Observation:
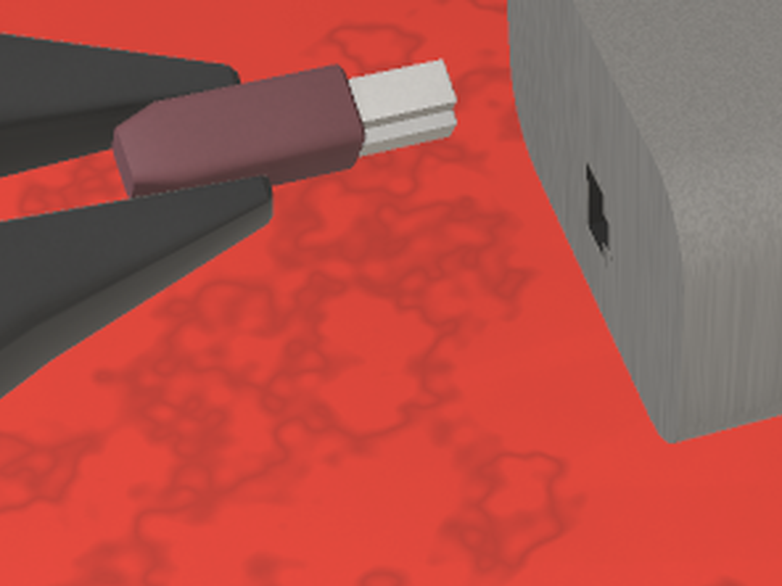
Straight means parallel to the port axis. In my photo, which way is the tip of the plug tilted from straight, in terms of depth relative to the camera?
Away from the camera

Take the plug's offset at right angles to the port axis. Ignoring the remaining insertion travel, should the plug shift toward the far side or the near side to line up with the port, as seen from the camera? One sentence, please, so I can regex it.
It should shift toward the near side.

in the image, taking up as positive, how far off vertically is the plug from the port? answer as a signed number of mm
+20.3 mm
